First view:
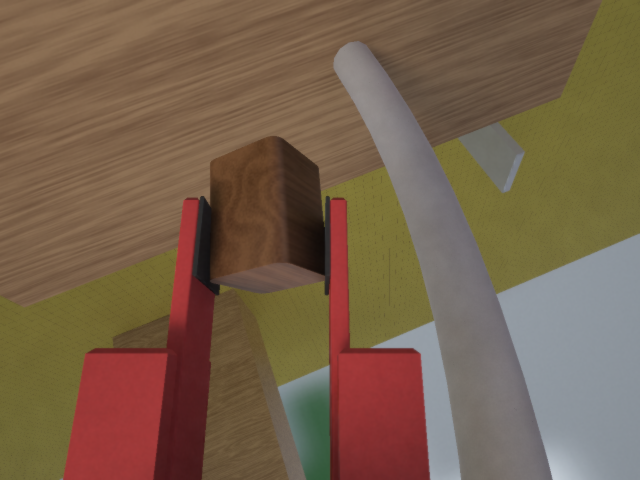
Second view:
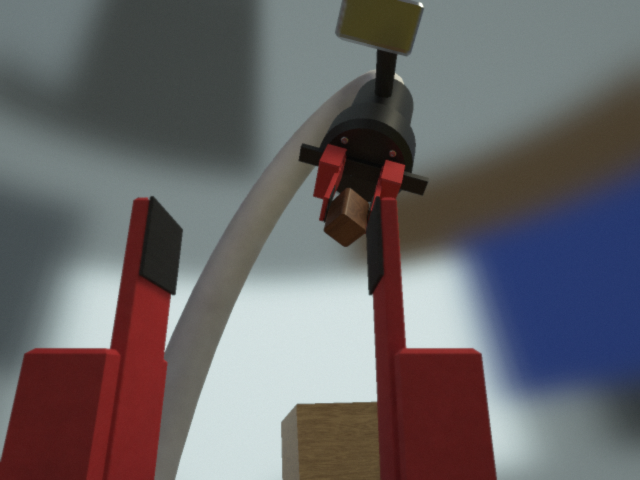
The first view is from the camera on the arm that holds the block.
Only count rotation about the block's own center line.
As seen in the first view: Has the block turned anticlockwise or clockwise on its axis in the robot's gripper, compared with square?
anticlockwise
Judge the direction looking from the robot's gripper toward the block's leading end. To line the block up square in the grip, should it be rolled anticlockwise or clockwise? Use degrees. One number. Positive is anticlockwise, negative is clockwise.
-30
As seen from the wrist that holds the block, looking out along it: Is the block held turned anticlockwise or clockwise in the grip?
anticlockwise
